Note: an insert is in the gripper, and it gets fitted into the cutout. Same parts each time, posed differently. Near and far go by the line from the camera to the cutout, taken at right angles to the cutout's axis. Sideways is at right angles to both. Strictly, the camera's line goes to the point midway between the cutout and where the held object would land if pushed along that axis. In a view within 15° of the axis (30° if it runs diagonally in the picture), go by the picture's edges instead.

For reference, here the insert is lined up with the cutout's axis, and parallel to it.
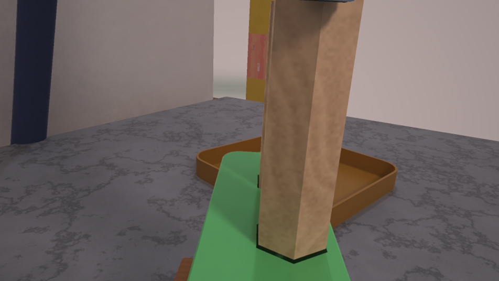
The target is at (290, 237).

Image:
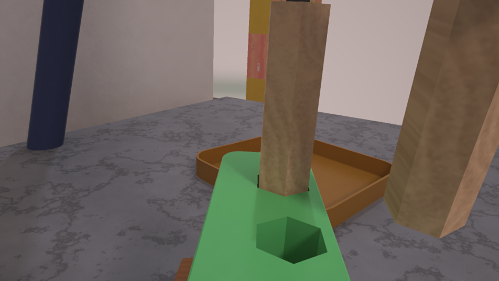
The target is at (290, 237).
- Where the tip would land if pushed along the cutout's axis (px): (414, 240)

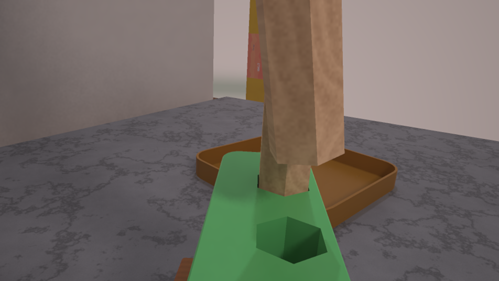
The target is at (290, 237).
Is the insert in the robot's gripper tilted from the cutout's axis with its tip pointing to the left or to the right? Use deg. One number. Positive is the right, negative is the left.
9
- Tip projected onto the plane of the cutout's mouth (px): (296, 226)

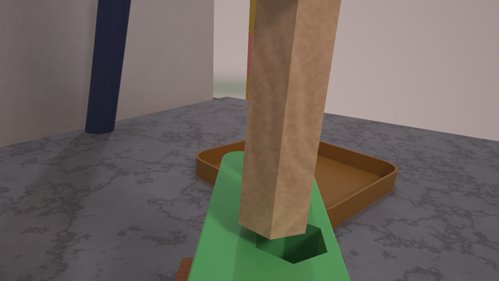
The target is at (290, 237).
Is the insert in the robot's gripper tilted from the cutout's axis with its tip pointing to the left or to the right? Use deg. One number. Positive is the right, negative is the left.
-2
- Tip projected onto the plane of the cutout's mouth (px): (271, 232)

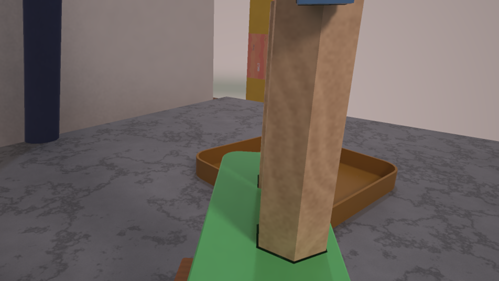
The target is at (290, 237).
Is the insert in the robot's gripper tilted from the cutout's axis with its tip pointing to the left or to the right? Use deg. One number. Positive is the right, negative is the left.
0
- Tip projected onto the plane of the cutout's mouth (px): (290, 237)

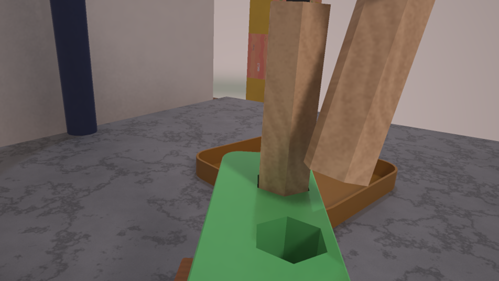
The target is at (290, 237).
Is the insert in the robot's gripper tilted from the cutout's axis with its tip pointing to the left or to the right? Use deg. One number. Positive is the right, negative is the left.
-11
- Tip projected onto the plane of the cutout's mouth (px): (328, 214)

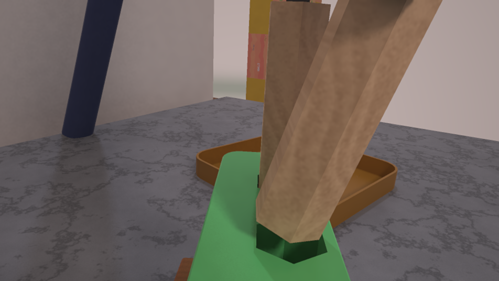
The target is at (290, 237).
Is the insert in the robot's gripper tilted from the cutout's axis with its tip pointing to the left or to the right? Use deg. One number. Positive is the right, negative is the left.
-16
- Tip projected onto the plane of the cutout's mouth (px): (284, 234)

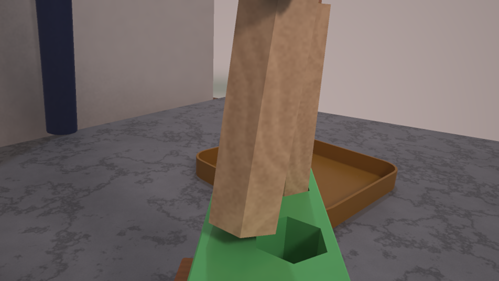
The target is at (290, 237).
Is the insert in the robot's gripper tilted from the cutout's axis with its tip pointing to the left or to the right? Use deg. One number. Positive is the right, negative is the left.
-5
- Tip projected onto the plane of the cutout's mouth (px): (242, 232)
